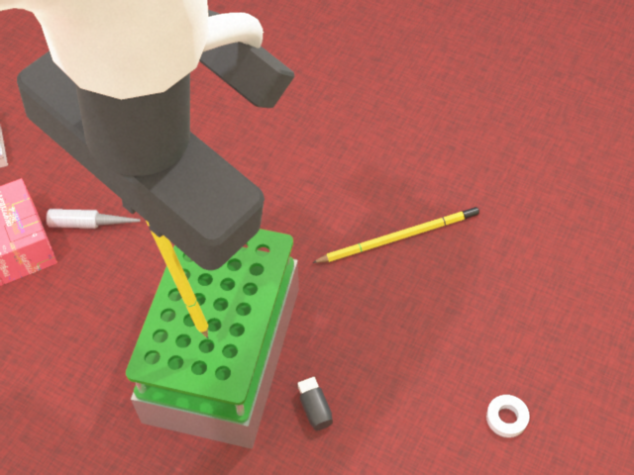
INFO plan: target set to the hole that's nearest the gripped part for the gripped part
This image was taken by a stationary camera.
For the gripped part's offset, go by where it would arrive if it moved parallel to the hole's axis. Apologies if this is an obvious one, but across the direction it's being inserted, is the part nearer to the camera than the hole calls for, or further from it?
nearer
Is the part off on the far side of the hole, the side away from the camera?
No
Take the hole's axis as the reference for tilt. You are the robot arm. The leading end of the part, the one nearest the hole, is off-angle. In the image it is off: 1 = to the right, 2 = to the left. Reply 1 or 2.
1
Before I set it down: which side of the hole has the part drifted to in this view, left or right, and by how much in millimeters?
Right, 2 millimeters
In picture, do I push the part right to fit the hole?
No
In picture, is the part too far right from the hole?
Yes
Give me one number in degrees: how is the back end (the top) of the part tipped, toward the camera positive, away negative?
-10°
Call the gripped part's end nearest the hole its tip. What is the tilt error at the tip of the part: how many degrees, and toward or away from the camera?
10° toward the camera
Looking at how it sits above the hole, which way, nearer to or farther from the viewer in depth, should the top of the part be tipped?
Toward the viewer
